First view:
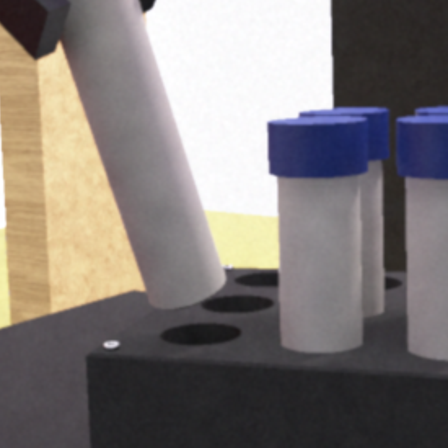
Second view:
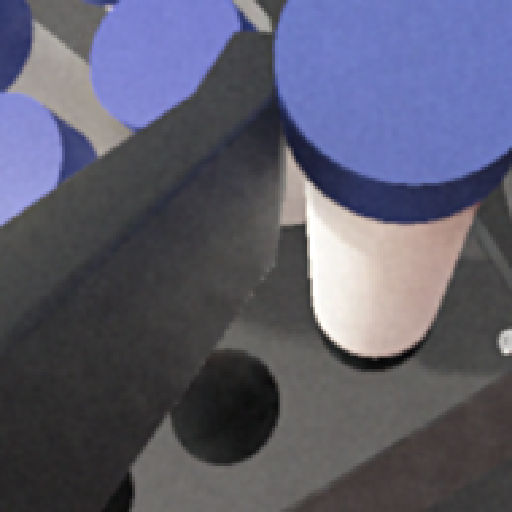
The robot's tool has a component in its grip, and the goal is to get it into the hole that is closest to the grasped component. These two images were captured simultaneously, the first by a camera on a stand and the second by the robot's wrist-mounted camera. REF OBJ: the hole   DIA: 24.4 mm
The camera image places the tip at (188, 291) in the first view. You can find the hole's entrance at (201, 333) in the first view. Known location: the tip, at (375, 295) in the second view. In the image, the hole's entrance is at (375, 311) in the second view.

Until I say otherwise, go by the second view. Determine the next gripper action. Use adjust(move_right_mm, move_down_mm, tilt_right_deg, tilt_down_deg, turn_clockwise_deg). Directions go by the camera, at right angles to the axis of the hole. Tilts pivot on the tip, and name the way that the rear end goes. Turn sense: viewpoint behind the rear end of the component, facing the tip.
adjust(-4.1, -0.2, -19, -1, 0)
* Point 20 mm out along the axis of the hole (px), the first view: (198, 267)
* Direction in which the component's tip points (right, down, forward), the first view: [0.27, 0.91, 0.32]
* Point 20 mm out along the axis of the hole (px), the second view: (343, 288)
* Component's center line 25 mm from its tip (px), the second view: (380, 263)
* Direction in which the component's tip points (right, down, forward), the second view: [0.00, 0.36, 0.93]
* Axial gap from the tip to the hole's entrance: 13.5 mm
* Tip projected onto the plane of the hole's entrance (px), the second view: (395, 311)
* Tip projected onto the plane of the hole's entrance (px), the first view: (190, 336)
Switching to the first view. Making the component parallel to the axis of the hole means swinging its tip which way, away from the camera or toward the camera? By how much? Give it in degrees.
Toward, 11°
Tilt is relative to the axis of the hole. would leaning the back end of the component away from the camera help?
yes
